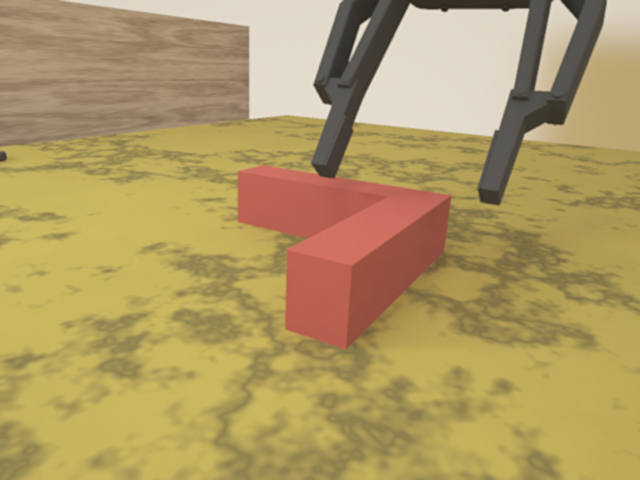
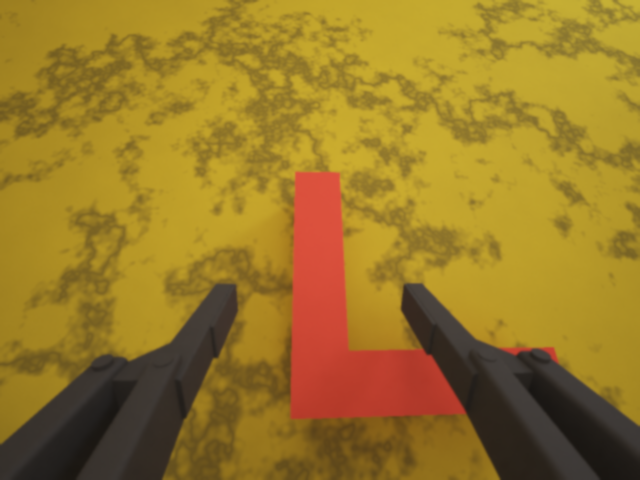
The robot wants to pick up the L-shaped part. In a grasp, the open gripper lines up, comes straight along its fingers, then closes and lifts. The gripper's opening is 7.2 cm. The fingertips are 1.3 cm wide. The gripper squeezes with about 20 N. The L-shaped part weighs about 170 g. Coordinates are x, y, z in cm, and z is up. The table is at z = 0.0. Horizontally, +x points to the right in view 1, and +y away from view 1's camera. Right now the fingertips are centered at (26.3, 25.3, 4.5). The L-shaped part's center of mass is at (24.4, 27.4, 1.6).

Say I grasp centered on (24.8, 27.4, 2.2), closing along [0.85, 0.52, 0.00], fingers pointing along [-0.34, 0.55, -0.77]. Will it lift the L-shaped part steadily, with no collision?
No.
